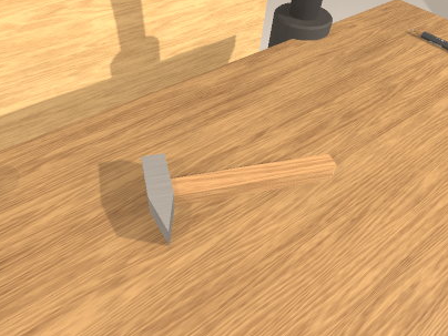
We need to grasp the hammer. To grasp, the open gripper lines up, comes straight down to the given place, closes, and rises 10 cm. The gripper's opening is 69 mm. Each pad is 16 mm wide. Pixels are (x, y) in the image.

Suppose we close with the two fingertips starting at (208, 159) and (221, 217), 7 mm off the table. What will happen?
It's held firmly, and lifts cleanly.
